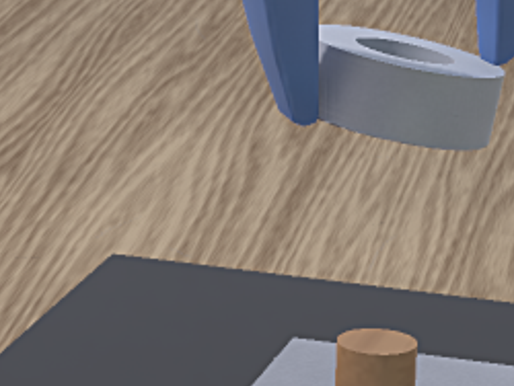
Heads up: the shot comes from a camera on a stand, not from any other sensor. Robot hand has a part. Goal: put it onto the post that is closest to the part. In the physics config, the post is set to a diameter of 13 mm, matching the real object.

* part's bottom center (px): (389, 122)
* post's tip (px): (377, 341)
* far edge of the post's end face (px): (377, 328)
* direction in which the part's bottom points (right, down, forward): [-0.20, 0.97, 0.16]
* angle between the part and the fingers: 23.3°

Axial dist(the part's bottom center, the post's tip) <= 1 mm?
no
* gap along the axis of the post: 36.4 mm
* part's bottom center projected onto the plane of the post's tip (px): (379, 338)
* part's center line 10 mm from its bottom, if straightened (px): (392, 61)

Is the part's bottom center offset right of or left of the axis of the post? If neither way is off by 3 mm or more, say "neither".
neither

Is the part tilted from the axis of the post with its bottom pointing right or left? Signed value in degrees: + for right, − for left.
-9.9

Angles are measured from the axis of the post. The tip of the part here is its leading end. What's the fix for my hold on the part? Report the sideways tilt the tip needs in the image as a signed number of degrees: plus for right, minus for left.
9.9°

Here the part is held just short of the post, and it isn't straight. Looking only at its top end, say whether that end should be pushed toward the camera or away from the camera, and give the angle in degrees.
Toward the camera, 4.6°

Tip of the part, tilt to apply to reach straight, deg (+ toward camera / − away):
-4.6°
